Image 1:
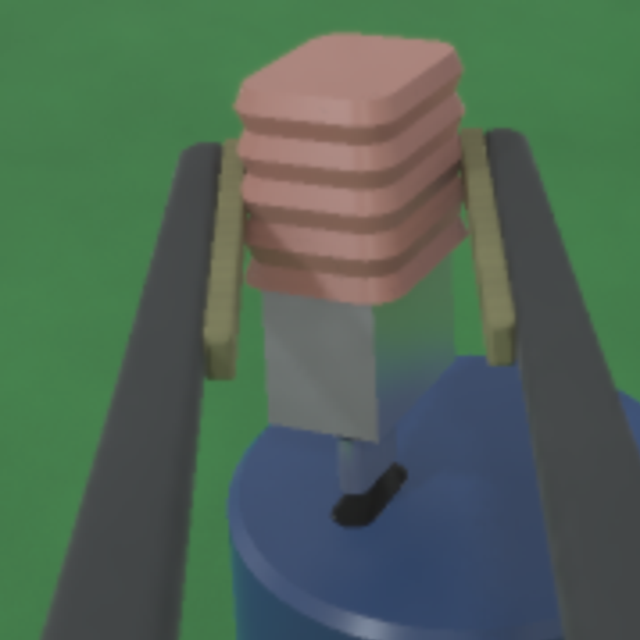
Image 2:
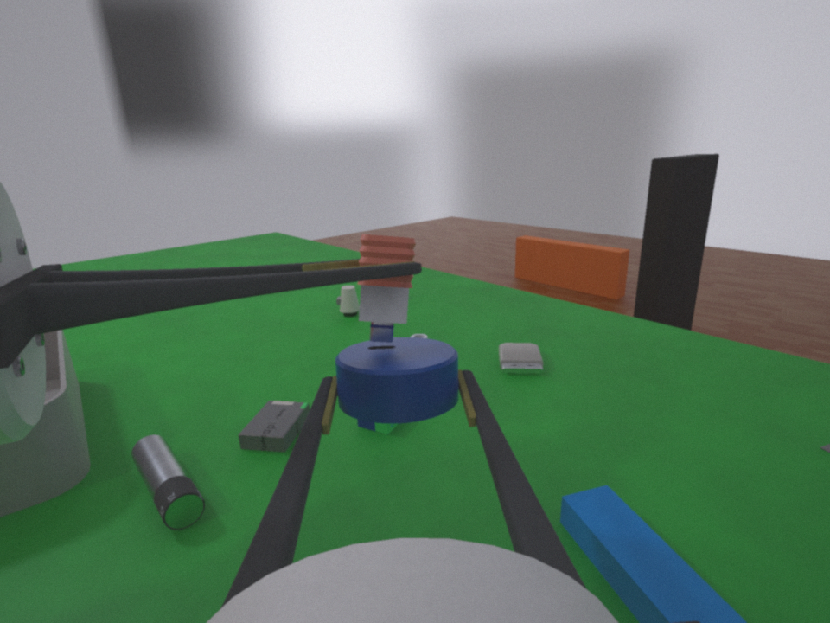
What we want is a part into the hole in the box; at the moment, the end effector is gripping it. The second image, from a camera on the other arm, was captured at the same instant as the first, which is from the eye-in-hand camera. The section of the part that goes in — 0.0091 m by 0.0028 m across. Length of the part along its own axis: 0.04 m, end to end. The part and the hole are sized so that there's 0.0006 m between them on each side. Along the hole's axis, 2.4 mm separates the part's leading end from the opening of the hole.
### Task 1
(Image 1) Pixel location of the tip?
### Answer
[368, 472]

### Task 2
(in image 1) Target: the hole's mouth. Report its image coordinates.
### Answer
[370, 494]

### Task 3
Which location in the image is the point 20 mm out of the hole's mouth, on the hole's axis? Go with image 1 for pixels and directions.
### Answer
[361, 310]

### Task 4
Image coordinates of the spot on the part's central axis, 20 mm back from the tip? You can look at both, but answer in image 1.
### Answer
[360, 275]

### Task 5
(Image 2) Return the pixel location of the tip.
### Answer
[381, 341]

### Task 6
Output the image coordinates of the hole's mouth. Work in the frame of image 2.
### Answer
[381, 347]

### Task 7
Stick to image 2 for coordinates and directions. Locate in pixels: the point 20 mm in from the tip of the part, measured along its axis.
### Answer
[384, 290]

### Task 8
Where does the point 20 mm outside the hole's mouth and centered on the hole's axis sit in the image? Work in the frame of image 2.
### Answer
[379, 296]

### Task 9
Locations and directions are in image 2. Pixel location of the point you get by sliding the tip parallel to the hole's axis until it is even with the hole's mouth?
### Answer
[381, 347]

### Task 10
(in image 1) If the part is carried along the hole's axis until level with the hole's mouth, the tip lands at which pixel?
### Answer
[369, 494]

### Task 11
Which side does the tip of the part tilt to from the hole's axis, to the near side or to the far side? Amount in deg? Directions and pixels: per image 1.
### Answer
7° to the near side

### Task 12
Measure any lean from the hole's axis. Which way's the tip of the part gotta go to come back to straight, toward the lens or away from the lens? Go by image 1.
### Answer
Away

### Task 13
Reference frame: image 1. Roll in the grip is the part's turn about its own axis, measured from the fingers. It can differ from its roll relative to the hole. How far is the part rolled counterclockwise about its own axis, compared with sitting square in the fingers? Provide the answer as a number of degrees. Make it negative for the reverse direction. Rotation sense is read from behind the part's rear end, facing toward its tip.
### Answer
-26

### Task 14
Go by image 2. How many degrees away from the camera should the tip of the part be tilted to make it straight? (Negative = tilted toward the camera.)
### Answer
3°
